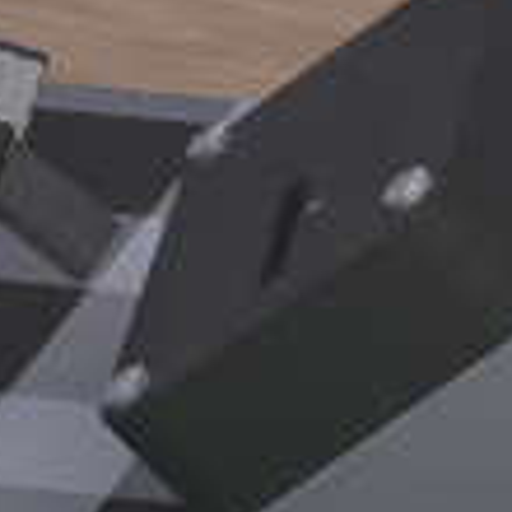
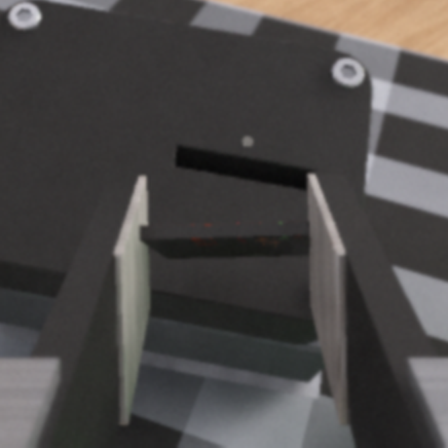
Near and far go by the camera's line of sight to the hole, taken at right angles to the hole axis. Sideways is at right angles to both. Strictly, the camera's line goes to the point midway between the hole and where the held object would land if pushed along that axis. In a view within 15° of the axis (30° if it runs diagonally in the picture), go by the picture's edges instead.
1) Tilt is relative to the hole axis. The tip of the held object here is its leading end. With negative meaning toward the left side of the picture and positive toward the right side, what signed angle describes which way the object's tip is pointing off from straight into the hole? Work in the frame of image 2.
+6°

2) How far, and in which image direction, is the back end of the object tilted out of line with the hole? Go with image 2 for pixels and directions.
6° to the left

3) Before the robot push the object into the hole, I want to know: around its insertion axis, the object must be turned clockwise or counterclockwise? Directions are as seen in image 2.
Clockwise

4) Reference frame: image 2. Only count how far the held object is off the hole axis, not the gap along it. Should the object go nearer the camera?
No

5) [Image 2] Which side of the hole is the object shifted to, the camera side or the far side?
The camera side, 18.4 mm.

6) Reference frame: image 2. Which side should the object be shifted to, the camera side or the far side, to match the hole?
The far side, 18.4 mm.

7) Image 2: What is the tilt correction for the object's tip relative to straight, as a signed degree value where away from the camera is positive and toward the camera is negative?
-13°
